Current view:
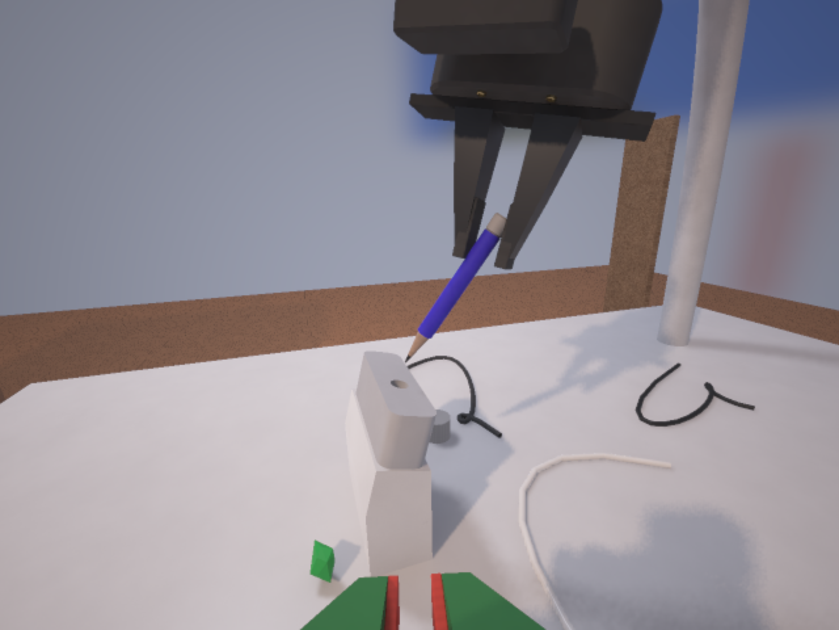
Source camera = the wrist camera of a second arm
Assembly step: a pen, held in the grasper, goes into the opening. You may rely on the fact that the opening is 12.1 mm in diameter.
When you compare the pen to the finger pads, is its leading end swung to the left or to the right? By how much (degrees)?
left, 21°

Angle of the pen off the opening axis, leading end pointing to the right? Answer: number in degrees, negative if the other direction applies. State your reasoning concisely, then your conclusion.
Leading end at (405, 362)
50 mm back along its center line: (447, 299)
If it were straight, that would be at (422, 286)
The difference has a component of 27.0 px to the right
At about 1.65 px/mm, that's 27.0 / 1.65 = 16.4 mm
Its rear end leans asin(16.4 / 50) = 19° that way, so its leading end points to the left
So: -19

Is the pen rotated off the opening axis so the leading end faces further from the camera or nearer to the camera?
further
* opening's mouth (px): (399, 384)
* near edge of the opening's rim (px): (398, 387)
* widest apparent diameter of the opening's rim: 19 px
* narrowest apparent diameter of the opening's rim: 8 px
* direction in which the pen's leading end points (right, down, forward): [-0.52, 0.79, 0.33]
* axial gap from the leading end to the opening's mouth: 15.3 mm
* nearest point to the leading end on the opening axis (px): (404, 362)
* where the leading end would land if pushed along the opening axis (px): (400, 383)
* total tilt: 21°
